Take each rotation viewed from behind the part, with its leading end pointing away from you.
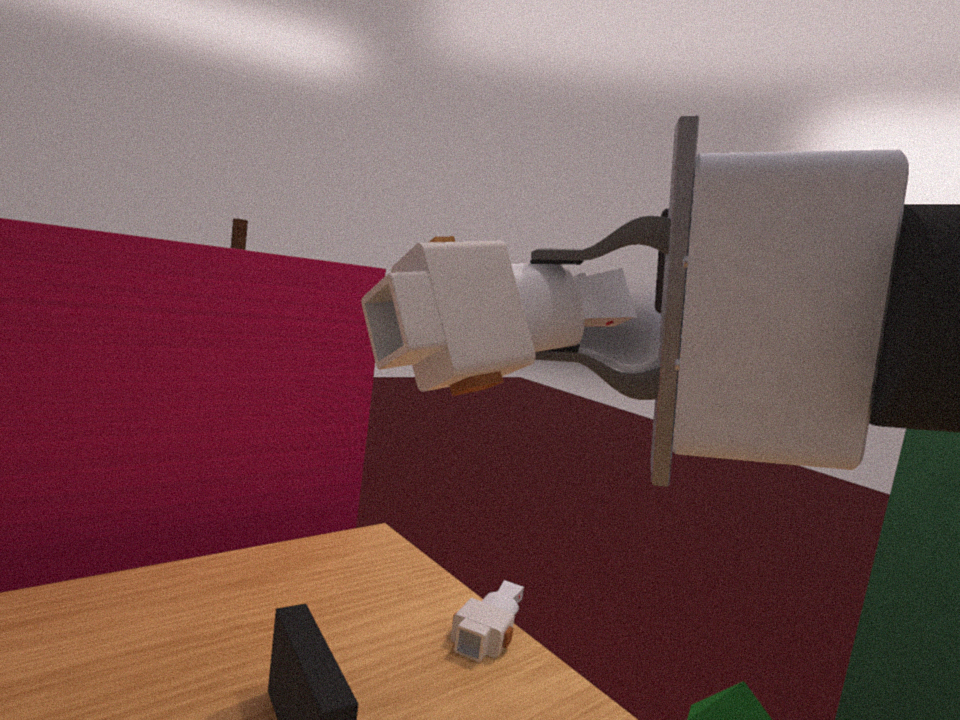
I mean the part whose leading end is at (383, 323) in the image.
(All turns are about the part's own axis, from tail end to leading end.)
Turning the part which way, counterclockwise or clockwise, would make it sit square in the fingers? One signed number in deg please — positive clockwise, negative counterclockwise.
-26

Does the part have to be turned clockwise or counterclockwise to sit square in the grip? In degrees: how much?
26° counterclockwise
